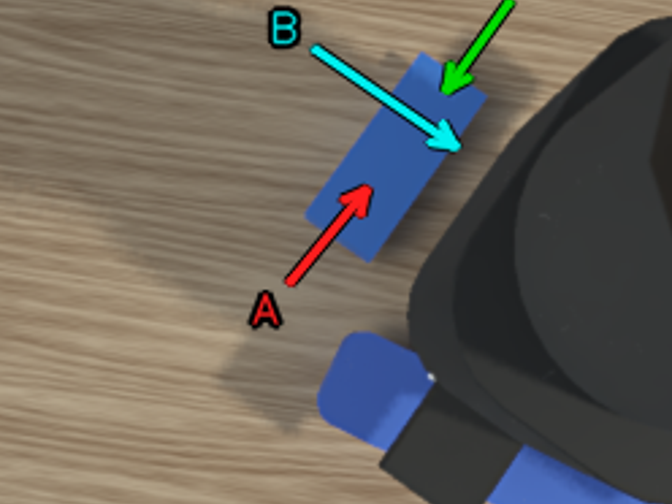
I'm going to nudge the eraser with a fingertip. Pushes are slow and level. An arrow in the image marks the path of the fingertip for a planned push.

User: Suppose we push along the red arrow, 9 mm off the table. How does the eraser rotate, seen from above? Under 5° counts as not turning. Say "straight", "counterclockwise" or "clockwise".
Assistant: straight
